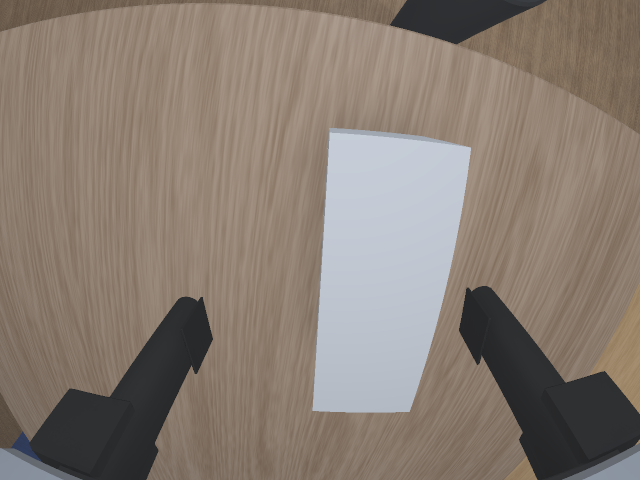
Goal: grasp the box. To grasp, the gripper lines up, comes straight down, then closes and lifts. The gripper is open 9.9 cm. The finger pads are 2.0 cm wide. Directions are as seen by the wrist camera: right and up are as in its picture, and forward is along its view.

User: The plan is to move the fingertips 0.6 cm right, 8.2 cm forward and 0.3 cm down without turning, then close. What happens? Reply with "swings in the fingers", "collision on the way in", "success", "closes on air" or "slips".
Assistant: collision on the way in

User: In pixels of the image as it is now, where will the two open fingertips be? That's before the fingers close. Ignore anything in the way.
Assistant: (259, 293) and (417, 287)

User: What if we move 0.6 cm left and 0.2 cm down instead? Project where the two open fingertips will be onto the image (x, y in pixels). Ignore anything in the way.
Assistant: (195, 322) and (449, 315)

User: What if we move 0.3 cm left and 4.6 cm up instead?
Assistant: (198, 201) and (456, 190)

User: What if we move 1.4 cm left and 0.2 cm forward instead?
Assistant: (176, 315) and (426, 310)

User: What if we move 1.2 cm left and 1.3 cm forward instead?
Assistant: (192, 310) and (424, 305)
